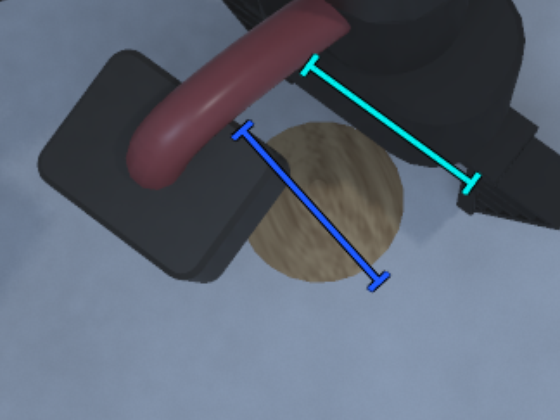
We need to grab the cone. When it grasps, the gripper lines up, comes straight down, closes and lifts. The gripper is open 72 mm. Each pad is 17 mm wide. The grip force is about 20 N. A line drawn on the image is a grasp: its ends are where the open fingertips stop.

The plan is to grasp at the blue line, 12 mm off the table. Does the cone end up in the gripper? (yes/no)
no
